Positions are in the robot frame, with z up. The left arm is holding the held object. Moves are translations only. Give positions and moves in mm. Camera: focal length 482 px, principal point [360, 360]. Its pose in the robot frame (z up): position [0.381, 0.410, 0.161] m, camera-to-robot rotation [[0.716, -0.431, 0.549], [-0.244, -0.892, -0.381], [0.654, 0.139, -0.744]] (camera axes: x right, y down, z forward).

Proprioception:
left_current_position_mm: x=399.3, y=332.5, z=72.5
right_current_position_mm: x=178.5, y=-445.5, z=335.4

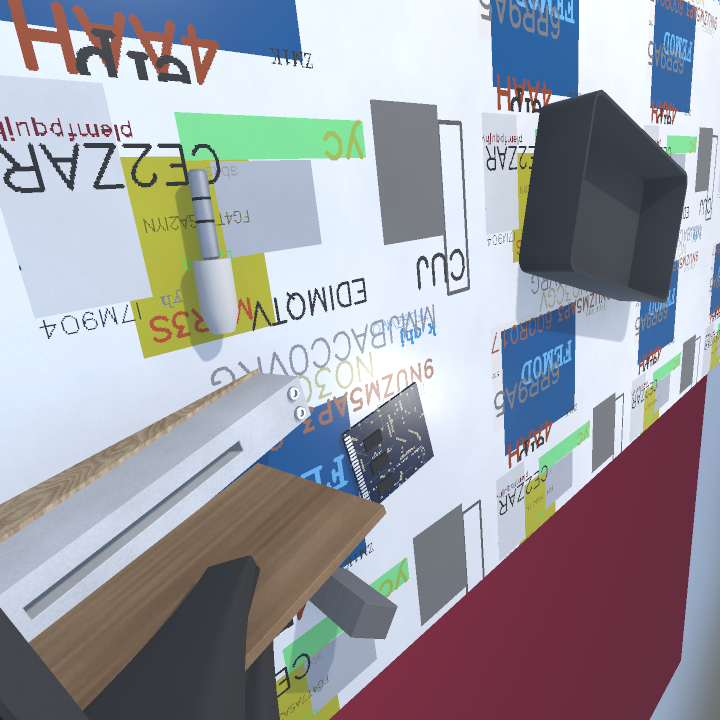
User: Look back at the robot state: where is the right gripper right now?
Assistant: x=178.5, y=-445.5, z=335.4
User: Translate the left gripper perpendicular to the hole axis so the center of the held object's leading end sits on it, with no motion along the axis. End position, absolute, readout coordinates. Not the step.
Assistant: x=405.2, y=332.5, z=71.2
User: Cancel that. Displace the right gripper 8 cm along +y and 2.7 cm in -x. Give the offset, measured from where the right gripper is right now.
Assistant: x=-27.0, y=80.0, z=0.0
